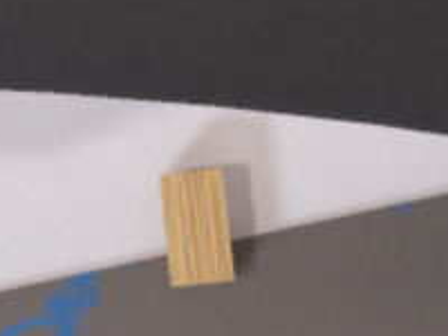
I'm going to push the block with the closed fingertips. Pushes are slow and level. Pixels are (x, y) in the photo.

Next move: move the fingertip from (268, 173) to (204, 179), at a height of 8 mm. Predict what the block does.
It slides, and turns counterclockwise by about 30° (seen from above).
